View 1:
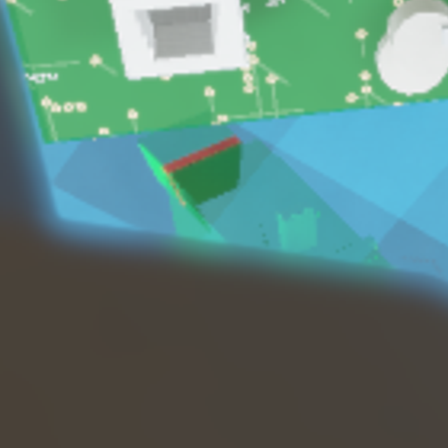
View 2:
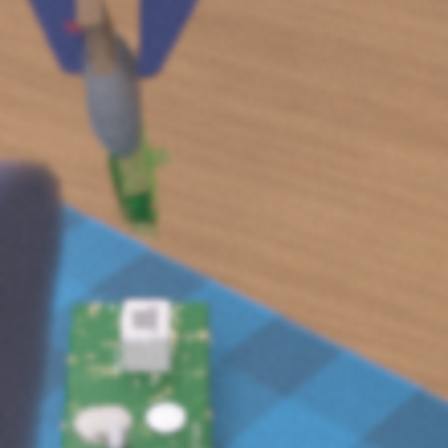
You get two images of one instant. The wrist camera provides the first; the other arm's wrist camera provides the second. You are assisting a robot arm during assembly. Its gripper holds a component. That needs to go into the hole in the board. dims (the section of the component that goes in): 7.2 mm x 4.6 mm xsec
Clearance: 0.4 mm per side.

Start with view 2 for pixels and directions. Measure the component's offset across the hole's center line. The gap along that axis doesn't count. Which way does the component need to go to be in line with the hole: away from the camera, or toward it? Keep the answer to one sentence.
It needs to go toward the camera.

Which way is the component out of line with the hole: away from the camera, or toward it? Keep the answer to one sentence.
It is out of line away from the camera.

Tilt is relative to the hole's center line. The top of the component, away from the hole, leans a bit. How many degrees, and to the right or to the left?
6° to the left

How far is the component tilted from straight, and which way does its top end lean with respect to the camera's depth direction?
25 degrees, top end toward the camera

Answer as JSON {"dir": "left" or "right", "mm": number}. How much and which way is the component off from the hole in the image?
{"dir": "right", "mm": 0.6}
